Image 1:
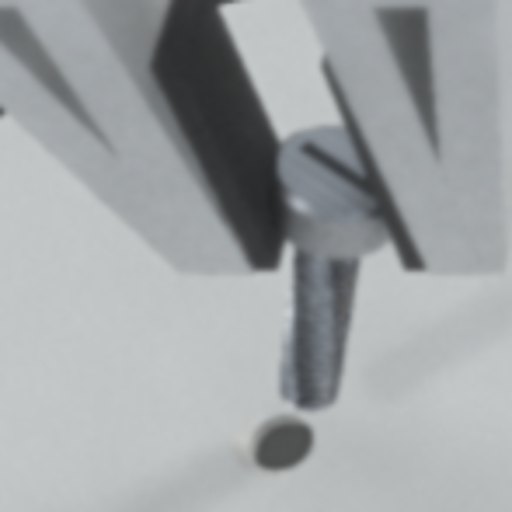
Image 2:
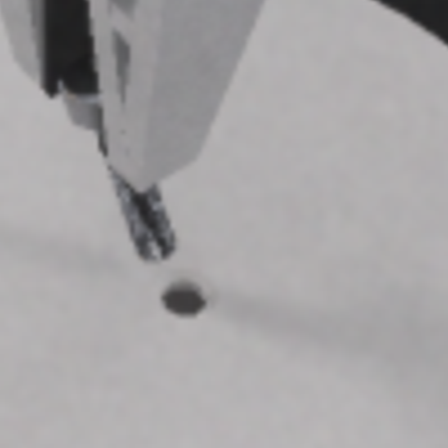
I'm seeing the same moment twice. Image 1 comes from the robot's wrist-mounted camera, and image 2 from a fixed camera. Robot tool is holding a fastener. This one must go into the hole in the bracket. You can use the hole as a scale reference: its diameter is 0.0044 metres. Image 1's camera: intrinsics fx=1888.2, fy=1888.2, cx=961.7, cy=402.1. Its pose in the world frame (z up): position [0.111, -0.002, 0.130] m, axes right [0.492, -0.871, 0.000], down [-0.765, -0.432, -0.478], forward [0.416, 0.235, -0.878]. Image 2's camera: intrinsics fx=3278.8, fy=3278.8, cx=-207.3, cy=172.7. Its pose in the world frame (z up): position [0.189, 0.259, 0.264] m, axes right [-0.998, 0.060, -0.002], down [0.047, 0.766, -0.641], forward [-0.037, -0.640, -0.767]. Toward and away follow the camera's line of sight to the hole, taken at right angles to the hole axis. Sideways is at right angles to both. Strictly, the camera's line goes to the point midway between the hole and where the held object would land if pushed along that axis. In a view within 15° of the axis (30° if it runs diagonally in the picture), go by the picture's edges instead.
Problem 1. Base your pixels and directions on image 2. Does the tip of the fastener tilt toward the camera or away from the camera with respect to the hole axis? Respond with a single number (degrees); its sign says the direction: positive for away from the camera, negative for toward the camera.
-9

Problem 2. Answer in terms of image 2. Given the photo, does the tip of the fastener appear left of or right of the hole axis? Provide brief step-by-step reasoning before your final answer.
Tip at (157, 249), hole at (185, 292)
Gap along the axis ≈ 4.2 mm
Pushed straight in, it lands at (153, 277)
Its miss has a component of 33.4 px left
Scale that way ≈ 10.47 px/mm
Offset = 33.4 / 10.47 = 3.2 mm
Final answer: Left

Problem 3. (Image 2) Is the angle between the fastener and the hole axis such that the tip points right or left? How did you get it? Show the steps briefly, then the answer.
Tip at (157, 249)
20 mm back along its center line: (103, 89)
If it were straight, that would be at (176, 112)
The difference has a component of 75.8 px left
At about 11.02 px/mm, that's 75.8 / 11.02 = 6.9 mm
Its upper end leans asin(6.9 / 20) = 20° that way, so its tip points right
Final answer: Right

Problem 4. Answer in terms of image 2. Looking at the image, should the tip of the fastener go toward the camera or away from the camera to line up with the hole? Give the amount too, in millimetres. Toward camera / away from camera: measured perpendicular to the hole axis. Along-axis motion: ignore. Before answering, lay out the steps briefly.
Image 2: tip at (157, 249), hole at (185, 292)
Image 1: tip at (308, 389), hole at (277, 436)
Let g be the gap along the axis, d the offset away from image 2's camera, and s the offset to the right in image 2
s ≈ -3.2 mm
In image 2 it looks 3.7 mm out along the axis: 0.62 g + 0.78 d + 0.01 s = 3.7
In image 1 it looks 1.6 mm out along the axis: 0.55 g - 0.82 d - 0.12 s = 1.6
Solving: g = 4.3 mm, d = 1.4 mm
Final answer: 1.4 mm toward
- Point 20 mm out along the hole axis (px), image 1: (170, 280)
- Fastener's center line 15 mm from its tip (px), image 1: (328, 246)
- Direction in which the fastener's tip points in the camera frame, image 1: [-0.34, 0.58, 0.74]
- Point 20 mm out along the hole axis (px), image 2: (205, 158)
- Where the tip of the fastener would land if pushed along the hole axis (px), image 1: (327, 419)

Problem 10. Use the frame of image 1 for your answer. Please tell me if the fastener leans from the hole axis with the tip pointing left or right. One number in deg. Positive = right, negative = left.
-21

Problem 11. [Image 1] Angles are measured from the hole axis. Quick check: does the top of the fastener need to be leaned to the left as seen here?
Yes.
